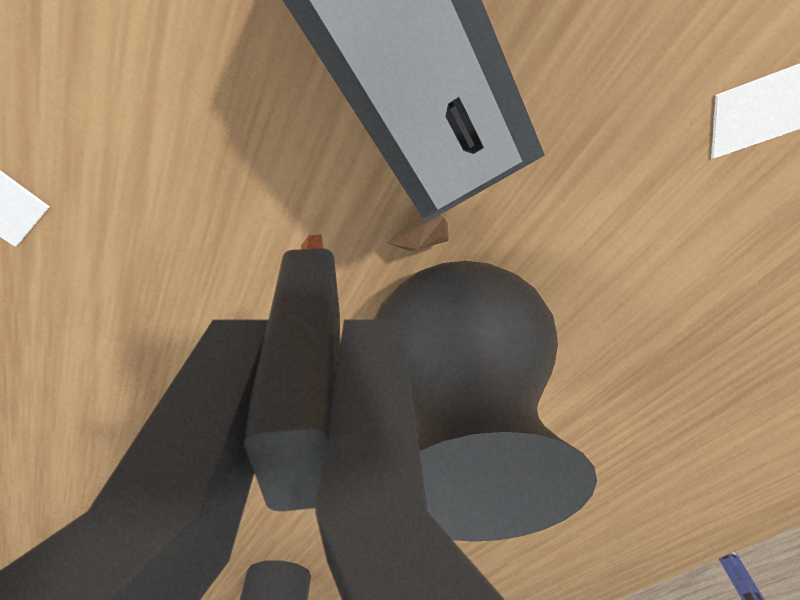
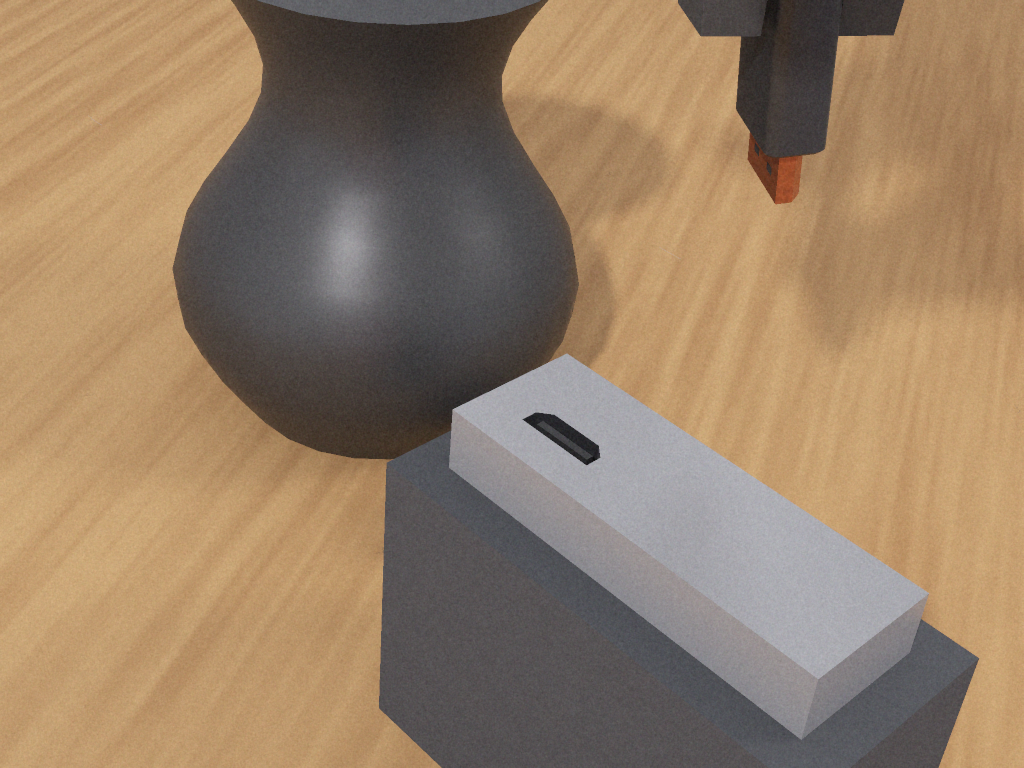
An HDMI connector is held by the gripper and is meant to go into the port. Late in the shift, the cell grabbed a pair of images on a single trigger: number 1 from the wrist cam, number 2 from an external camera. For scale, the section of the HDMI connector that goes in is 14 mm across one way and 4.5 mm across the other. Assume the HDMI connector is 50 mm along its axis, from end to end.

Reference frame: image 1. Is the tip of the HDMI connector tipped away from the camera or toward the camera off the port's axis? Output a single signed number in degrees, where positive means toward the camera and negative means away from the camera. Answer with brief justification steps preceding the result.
Tip at (314, 263)
30 mm back along its center line: (305, 360)
If it were straight, that would be at (286, 363)
The difference has a component of 1.9 px toward the camera
At about 4.56 px/mm, that's 1.9 / 4.56 = 0.4 mm
Its back end leans asin(0.4 / 30) = 1° that way, so its tip points away from the camera
So: -1
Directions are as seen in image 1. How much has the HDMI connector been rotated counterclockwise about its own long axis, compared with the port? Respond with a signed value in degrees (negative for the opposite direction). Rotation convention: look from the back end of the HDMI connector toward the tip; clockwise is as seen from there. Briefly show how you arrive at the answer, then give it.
Across its tip, its midline runs from (304, 264) to (325, 263)
Matched to the port, that would run from (306, 268) to (323, 258)
So it's rolled about 32° clockwise
So: -32
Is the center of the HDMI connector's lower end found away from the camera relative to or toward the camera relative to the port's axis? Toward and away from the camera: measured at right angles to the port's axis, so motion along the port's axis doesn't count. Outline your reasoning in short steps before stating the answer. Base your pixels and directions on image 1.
Image 1: tip at (314, 263), port at (463, 128)
Image 2: tip at (774, 181), port at (565, 435)
Let g be the gap along the axis, d the offset away from image 1's camera, and s the offset to the right in image 1
s ≈ -34.9 mm
In image 1 it looks 7.5 mm out along the axis: 0.29 g + 0.81 d + 0.51 s = 7.5
In image 2 it looks 44.0 mm out along the axis: 0.79 g + 0.59 d - 0.18 s = 44.0
Solving: g = 33.3 mm, d = 19.3 mm
So: away
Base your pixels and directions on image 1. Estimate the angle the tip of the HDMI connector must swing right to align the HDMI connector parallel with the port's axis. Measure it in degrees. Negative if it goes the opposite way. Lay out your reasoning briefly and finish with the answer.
Tip at (314, 263)
30 mm back along its center line: (305, 360)
If it were straight, that would be at (286, 363)
The difference has a component of 19.7 px right
At about 6.28 px/mm, that's 19.7 / 6.28 = 3.1 mm
Its back end leans asin(3.1 / 30) = 6° that way, so its tip points left
So: +6
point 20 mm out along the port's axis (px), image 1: (475, 153)
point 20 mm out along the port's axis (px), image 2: (577, 330)
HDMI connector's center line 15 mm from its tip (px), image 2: (782, 95)
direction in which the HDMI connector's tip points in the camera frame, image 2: [0.03, 0.79, 0.62]
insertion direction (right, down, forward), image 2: [-0.07, 0.80, 0.59]
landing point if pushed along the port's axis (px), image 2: (739, 355)
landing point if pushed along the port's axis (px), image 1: (333, 200)
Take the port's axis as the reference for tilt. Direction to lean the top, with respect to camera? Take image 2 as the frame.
Away from the camera.
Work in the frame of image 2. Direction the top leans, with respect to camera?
Toward the camera.
